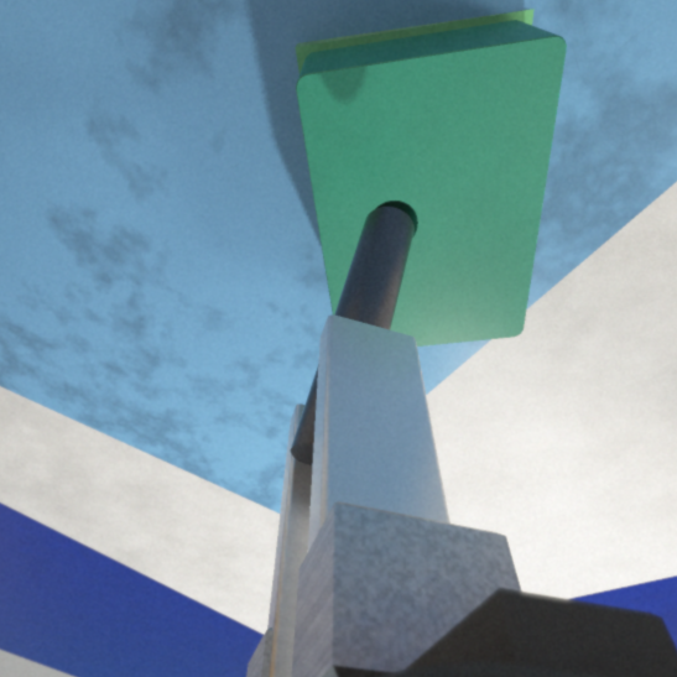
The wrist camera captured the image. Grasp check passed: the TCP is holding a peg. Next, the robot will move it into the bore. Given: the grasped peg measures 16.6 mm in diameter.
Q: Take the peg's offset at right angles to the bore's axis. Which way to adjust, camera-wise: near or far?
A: Far.
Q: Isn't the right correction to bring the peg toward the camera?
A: No
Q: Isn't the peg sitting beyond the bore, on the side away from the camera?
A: No
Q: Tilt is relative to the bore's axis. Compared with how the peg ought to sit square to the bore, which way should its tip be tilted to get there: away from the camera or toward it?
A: Away from the camera
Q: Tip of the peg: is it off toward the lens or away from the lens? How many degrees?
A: Toward the lens, 13°
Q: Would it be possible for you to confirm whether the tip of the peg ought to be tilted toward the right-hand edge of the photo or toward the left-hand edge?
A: It ought to be tilted toward the left-hand edge.
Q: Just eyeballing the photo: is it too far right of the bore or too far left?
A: It's too far left.
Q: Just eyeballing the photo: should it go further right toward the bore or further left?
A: It should go further right.
